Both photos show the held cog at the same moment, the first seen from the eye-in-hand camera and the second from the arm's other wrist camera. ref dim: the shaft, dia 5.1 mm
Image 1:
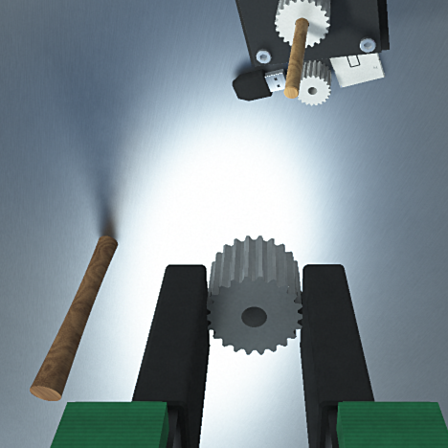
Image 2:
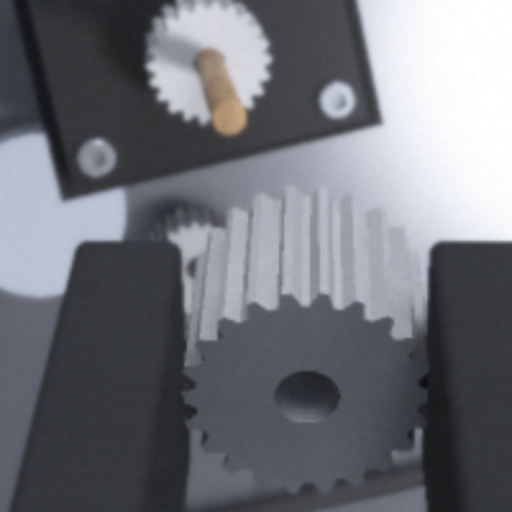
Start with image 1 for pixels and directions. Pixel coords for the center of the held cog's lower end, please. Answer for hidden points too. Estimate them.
(254, 272)
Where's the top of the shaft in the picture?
(291, 93)
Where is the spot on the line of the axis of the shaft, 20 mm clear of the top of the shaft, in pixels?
(285, 130)
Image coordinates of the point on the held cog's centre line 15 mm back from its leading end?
(254, 312)
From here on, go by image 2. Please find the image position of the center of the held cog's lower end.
(308, 281)
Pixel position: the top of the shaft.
(228, 118)
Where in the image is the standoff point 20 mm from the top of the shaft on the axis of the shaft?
(240, 149)
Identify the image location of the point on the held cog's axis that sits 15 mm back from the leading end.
(307, 386)
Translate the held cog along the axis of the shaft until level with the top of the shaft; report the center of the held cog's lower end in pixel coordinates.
(243, 118)
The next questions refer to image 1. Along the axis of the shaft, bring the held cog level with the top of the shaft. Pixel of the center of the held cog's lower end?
(285, 92)
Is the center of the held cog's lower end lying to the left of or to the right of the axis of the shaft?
left
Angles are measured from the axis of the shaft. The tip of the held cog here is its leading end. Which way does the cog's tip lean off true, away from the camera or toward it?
Away
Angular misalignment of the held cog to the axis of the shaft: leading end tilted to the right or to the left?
left
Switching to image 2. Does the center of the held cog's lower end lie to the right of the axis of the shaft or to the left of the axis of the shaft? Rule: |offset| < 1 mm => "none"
right
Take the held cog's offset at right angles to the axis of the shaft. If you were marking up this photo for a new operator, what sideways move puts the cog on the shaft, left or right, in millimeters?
Left, 2 mm
